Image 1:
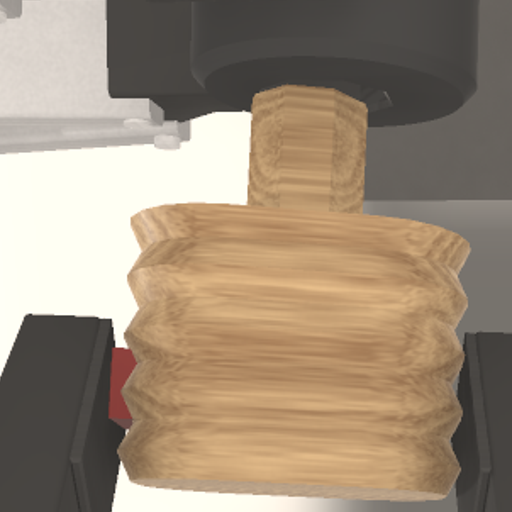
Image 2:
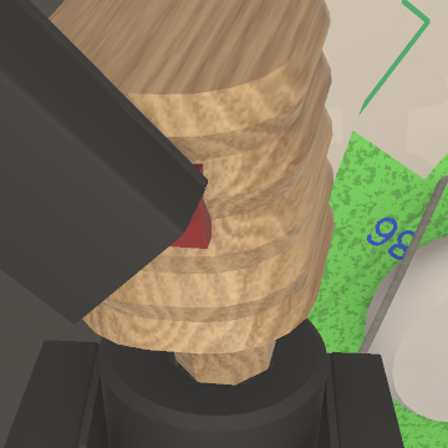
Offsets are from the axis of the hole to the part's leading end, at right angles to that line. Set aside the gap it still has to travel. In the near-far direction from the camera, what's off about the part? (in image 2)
It's too near the camera.
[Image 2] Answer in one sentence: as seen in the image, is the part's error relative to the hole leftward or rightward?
Its error is rightward.
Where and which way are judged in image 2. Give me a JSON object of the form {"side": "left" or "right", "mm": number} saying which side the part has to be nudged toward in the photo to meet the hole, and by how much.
{"side": "left", "mm": 1}
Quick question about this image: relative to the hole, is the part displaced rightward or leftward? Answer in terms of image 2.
It's displaced rightward.
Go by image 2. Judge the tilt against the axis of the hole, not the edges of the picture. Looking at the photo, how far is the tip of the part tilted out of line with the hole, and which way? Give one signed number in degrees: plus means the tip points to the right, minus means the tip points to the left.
7°
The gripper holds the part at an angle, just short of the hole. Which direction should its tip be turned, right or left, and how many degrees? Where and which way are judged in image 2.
Left, 7 degrees
